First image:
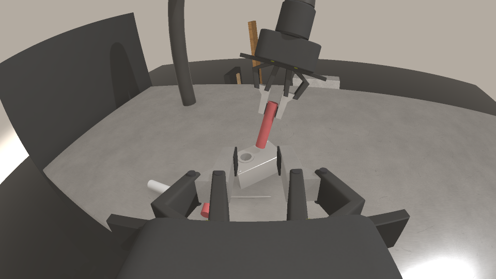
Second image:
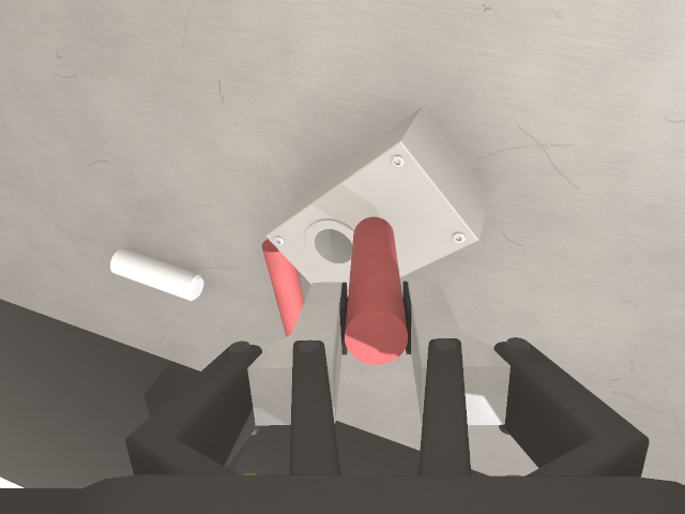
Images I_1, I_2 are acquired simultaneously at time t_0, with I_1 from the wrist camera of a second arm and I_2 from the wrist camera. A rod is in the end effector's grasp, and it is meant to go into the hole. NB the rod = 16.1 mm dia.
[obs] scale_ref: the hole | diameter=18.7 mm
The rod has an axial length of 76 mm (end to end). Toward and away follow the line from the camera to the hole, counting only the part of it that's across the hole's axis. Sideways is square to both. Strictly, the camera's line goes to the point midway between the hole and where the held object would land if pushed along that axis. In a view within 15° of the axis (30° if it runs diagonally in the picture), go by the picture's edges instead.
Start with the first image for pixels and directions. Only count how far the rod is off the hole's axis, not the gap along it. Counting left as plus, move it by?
25.5 mm
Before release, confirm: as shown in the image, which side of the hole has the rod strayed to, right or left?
Right
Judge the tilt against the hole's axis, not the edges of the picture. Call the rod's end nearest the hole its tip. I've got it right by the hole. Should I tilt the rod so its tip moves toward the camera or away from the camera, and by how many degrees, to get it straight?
Tip away from the camera, 11°
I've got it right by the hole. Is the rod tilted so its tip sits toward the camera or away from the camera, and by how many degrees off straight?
Tip toward the camera, 11°
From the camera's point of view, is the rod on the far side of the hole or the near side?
The far side
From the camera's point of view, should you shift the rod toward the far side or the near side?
The near side
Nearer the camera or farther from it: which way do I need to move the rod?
Nearer the camera.
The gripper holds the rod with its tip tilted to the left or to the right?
The tip is tilted to the left.
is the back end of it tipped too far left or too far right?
right
